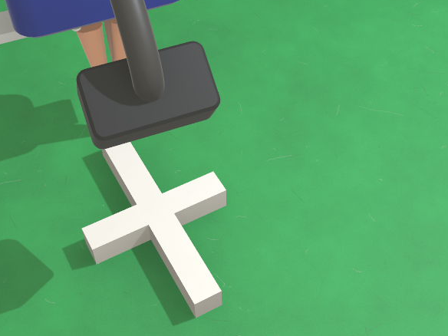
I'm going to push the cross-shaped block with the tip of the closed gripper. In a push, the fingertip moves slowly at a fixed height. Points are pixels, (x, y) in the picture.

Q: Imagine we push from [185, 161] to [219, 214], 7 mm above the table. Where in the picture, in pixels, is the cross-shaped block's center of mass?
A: [156, 216]

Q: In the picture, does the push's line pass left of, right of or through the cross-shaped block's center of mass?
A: Right of it

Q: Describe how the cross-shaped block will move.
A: It slides, and turns clockwise by about 25° (seen from above).
